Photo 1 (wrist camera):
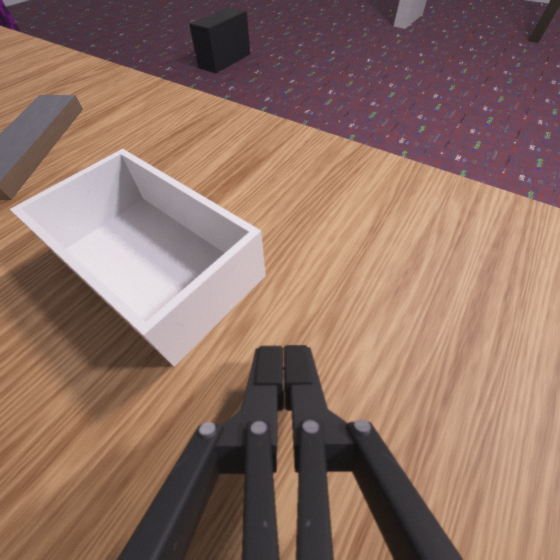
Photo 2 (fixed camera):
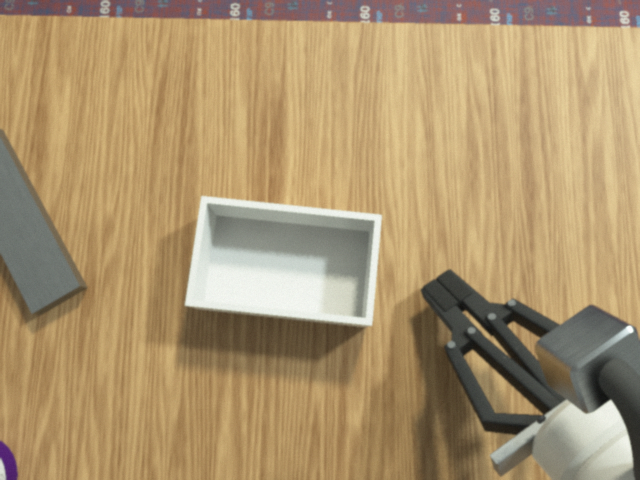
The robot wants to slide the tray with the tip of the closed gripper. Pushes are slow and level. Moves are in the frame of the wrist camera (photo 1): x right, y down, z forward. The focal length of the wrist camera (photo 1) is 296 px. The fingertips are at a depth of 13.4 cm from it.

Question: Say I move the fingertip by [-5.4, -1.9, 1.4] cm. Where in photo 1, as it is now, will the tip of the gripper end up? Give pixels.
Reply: [175, 311]

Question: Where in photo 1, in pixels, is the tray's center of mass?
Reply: [148, 249]

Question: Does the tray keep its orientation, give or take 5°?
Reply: No
